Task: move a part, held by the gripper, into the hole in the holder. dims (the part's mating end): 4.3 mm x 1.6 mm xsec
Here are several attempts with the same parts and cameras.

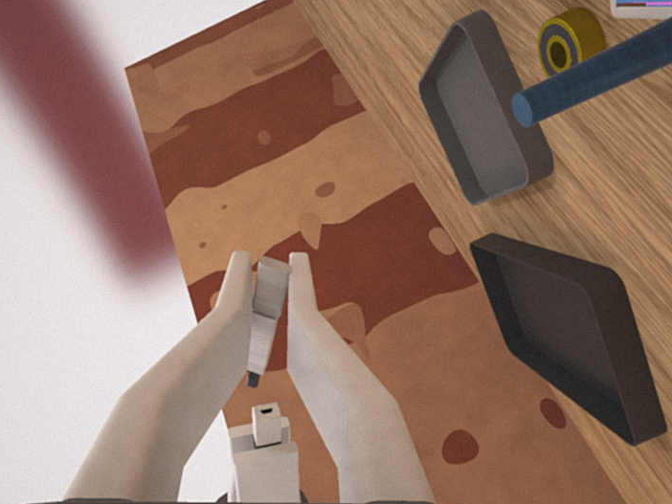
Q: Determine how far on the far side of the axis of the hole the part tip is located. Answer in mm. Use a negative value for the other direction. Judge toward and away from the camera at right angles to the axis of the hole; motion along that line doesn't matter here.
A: 7.0
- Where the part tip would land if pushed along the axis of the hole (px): (252, 396)

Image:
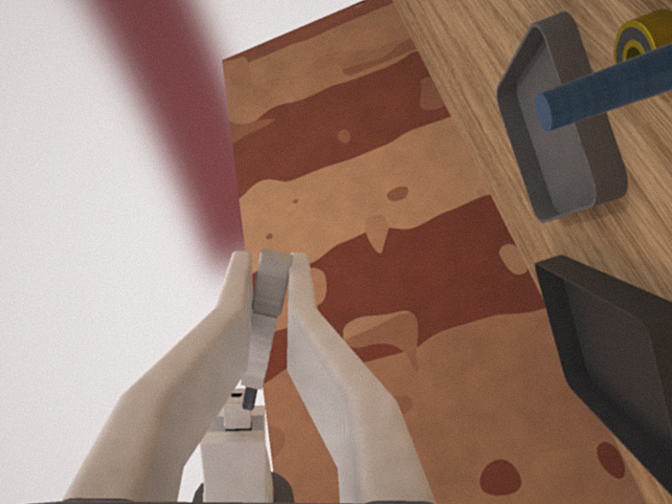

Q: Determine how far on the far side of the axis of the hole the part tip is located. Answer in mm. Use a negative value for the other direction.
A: -7.7
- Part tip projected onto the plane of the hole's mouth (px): (247, 411)

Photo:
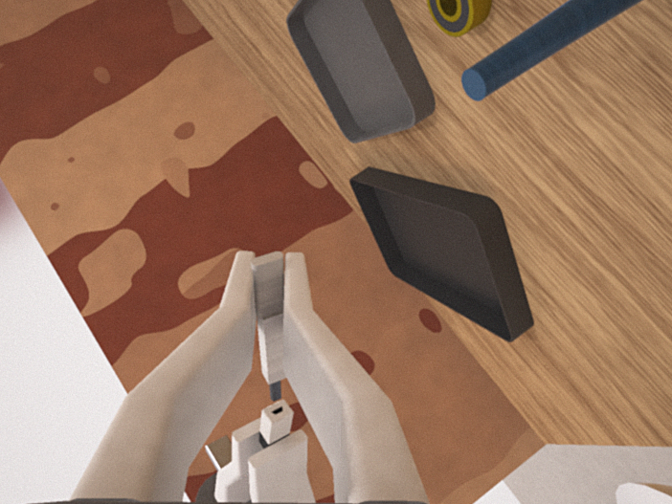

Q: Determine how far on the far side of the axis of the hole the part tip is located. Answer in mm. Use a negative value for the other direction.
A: 1.1
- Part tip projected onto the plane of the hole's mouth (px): (275, 407)

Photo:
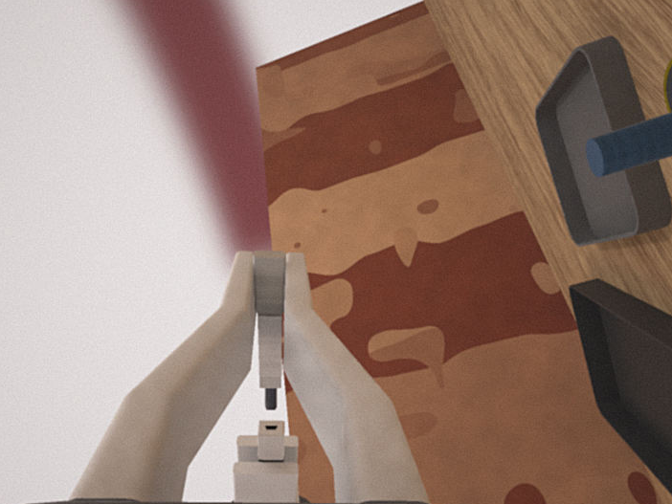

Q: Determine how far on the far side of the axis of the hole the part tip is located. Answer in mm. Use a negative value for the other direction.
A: 0.0
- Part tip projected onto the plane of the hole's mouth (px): (271, 427)

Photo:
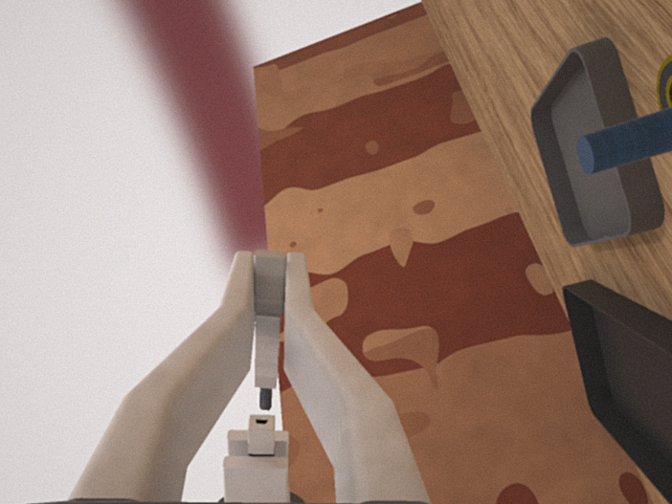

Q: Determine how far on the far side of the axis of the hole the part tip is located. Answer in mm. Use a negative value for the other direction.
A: -1.6
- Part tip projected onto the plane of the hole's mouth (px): (265, 425)

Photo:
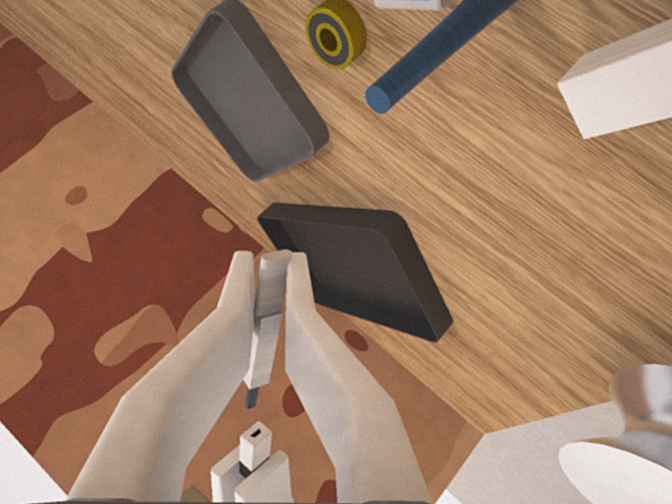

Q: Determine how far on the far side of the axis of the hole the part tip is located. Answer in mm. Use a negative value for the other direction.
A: 2.7
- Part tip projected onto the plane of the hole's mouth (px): (249, 426)

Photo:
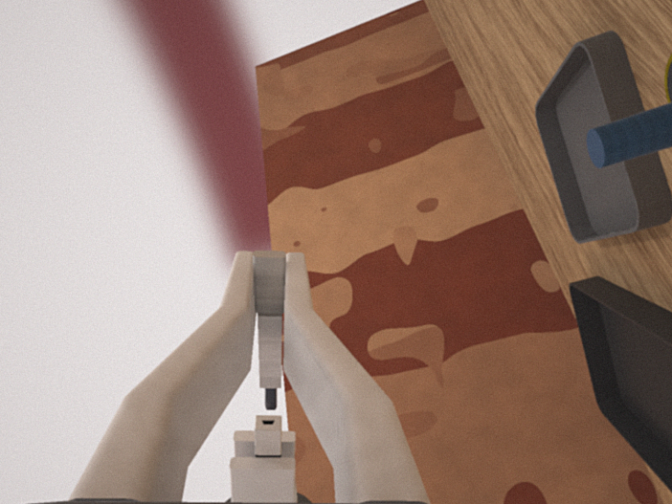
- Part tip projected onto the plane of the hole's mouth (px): (271, 422)
